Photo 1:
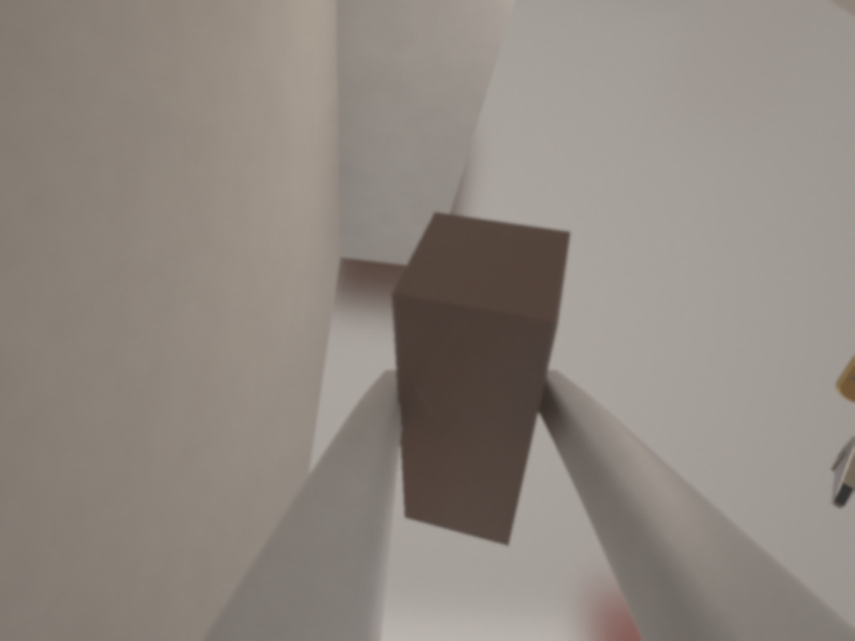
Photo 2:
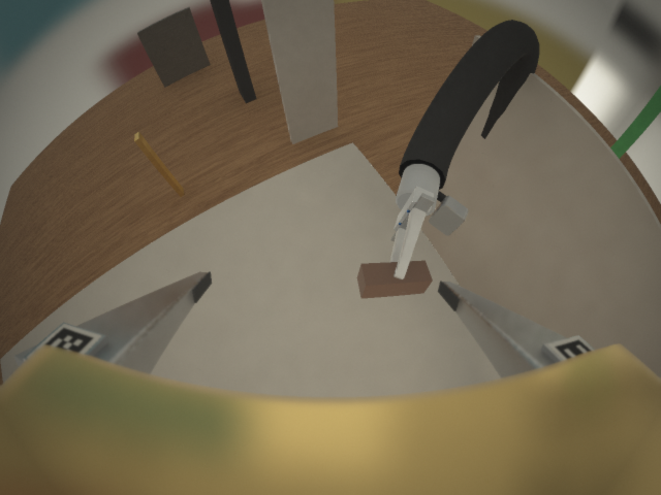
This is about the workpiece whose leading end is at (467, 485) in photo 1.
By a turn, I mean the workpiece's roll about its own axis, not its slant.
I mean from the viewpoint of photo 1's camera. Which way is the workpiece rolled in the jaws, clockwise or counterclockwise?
Clockwise
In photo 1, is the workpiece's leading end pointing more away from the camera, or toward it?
Away
